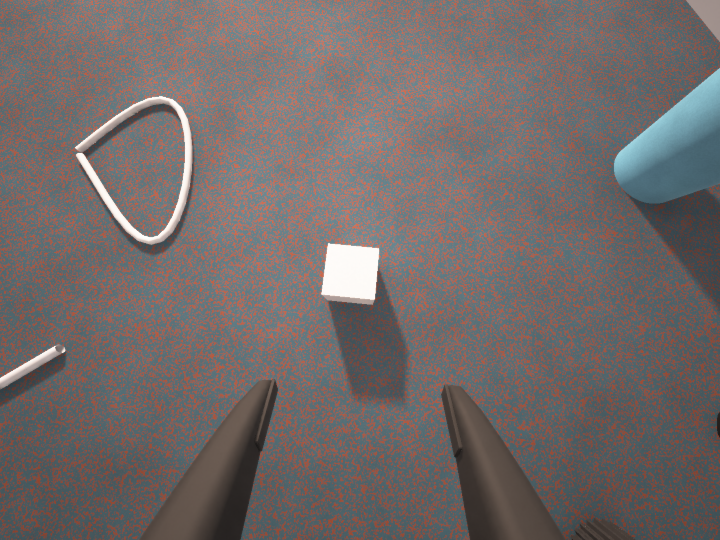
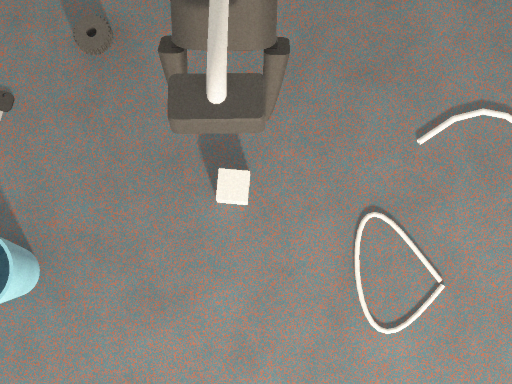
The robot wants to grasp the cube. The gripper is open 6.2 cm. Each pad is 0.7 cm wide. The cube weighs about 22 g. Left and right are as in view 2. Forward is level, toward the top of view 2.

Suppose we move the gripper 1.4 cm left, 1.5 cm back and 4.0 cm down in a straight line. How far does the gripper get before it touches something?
All the way
